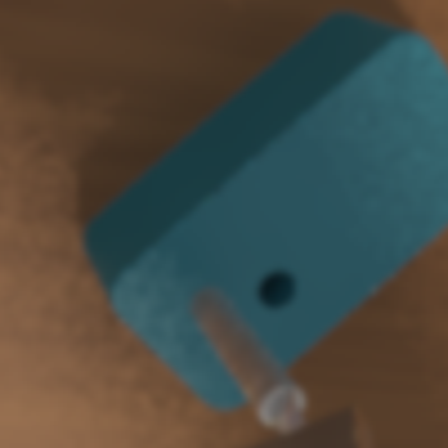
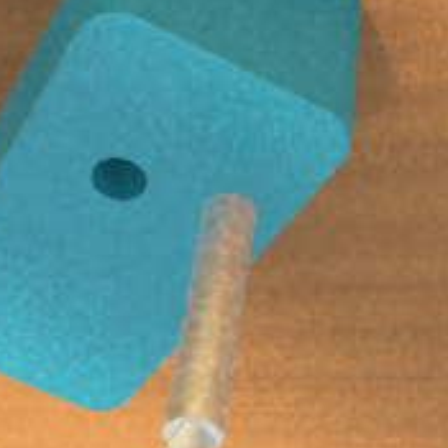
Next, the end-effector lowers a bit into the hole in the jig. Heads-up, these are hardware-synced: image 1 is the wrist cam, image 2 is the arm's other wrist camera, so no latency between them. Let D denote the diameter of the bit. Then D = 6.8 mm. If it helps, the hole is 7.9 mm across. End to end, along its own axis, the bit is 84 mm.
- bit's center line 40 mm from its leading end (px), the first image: [289, 416]
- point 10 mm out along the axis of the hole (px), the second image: [107, 230]

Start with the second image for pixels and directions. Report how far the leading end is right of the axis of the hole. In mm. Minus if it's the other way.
15.4
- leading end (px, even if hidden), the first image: [207, 303]
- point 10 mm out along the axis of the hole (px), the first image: [296, 311]
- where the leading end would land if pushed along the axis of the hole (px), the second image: [236, 166]

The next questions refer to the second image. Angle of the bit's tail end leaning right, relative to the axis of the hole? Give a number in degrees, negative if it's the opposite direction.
-0.7

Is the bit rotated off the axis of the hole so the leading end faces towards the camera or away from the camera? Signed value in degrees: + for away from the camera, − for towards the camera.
0.4
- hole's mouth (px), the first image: [277, 289]
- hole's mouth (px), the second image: [118, 179]

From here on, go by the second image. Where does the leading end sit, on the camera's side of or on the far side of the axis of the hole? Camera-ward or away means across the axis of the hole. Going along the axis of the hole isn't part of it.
camera's side
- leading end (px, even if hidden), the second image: [230, 209]
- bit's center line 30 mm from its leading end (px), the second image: [200, 386]
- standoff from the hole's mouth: 8.2 mm
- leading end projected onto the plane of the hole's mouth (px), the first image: [194, 285]

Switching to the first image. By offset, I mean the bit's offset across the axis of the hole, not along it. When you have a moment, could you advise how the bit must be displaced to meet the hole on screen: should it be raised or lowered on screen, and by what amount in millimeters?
Lowered, 3.0 mm

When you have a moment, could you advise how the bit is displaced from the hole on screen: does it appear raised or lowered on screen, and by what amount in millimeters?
Raised, 3.0 mm

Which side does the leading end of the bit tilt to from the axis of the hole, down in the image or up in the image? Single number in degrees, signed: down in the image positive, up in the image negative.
-0.7
